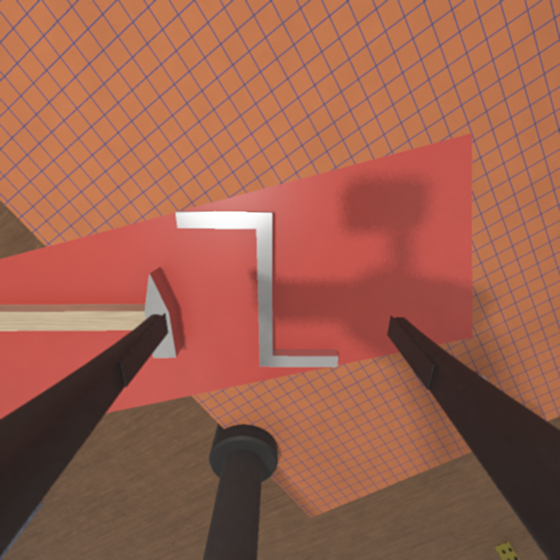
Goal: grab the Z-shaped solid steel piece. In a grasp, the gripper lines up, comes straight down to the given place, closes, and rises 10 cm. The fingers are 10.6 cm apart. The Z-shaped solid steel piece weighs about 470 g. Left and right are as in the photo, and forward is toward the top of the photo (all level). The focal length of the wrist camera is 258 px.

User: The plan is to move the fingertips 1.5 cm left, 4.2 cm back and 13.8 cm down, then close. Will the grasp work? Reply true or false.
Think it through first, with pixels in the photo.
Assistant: Open fingertips: [213, 293] and [315, 294]
Their height above the table: 0.7 cm
Way in: clear.
The fingers overlap it by 0.7 cm from their tips.
Width at the pads: 1.3 cm
Once gripped, the pads press on it head-on.
Weight: about 470 g
Center of mass: [265, 295], 0.1 cm horizontally from the middle of where it's gripped
The pads can hold that.
Answer: true
